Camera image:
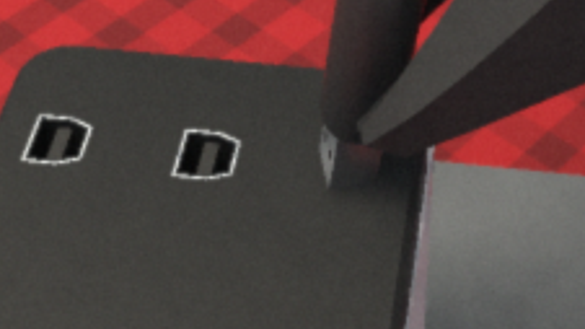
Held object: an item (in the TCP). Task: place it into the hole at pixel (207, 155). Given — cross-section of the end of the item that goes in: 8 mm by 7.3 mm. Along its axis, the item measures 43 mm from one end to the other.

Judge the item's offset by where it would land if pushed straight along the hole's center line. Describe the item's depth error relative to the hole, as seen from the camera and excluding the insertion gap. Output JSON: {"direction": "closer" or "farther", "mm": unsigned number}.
{"direction": "closer", "mm": 5.5}

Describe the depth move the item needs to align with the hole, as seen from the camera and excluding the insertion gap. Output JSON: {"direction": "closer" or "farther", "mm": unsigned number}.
{"direction": "farther", "mm": 5.5}

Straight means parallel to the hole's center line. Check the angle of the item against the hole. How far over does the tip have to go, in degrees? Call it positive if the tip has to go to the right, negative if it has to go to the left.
+8°

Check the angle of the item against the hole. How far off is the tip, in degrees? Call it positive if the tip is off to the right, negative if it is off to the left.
-8°

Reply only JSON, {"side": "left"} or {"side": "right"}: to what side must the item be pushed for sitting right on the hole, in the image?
{"side": "left"}

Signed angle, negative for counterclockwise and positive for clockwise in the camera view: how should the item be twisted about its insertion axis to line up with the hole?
19°

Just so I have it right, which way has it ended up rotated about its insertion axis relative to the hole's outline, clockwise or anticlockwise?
Anticlockwise

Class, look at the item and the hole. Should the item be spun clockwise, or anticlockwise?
clockwise

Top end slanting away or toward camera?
toward
